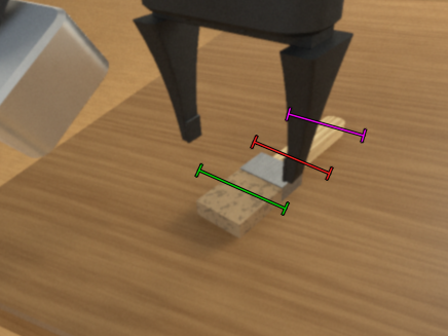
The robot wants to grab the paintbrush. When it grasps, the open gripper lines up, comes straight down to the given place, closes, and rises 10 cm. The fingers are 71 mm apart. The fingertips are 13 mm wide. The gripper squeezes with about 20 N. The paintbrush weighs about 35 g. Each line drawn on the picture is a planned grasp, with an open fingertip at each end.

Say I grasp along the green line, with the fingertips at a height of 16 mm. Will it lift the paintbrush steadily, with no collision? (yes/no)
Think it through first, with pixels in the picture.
Open fingertips: [199, 170] and [285, 208]
Way in: clear.
Between the pads: nothing. They close 4 mm short of it.
Answer: no
